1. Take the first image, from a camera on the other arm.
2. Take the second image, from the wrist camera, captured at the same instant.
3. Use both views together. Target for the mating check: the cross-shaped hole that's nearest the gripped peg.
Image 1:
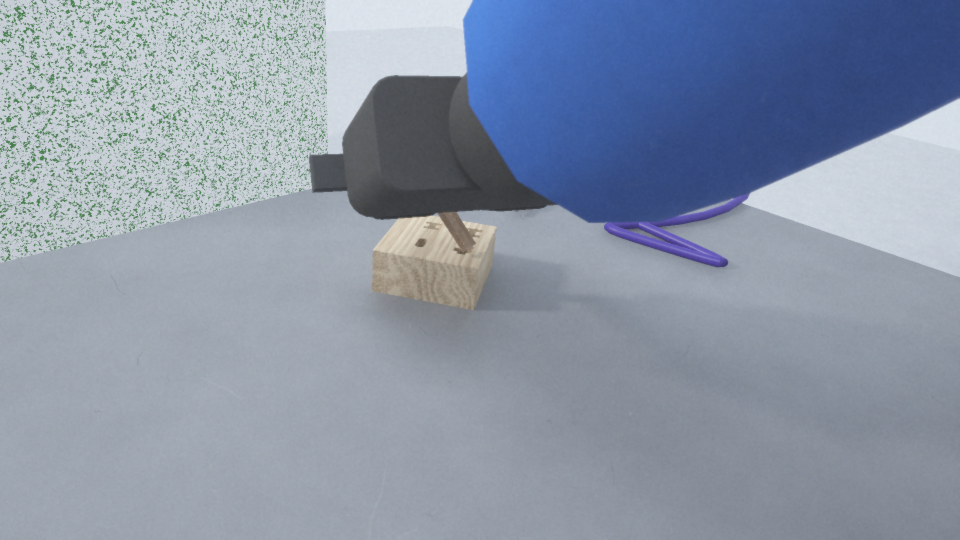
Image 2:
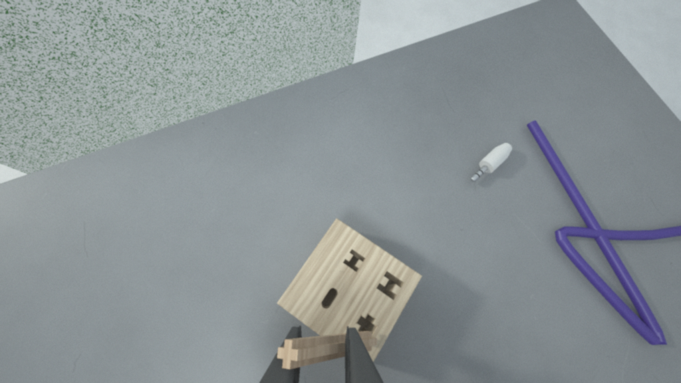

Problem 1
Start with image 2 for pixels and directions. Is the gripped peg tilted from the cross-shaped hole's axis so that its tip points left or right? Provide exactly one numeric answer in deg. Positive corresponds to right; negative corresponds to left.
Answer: 33
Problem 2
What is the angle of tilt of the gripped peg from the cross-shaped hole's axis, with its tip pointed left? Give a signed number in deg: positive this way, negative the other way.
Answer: -33
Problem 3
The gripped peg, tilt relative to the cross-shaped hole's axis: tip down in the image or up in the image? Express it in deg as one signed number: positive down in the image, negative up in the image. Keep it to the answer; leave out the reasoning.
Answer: 4
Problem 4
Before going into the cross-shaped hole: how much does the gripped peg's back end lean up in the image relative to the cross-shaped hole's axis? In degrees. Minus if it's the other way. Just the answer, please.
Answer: 4
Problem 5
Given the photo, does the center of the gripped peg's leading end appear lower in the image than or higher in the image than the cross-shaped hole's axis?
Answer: lower
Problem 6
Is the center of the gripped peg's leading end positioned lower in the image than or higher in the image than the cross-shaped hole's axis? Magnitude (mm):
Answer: 6.1 mm lower
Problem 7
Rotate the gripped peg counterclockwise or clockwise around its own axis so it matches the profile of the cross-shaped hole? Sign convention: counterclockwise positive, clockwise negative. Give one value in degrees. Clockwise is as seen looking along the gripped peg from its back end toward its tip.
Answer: -33
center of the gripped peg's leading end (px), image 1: [468, 246]
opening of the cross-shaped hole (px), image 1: [462, 249]
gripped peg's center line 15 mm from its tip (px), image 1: [454, 224]
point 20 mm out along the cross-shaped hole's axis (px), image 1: [466, 213]
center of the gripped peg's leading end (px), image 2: [368, 340]
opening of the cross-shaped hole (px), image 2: [366, 324]
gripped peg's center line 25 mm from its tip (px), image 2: [341, 345]
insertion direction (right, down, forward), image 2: [-0.05, 0.30, 0.95]
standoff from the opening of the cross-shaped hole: 4.7 mm
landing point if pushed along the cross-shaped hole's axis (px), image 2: [367, 338]
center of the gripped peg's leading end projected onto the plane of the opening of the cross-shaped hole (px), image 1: [467, 255]
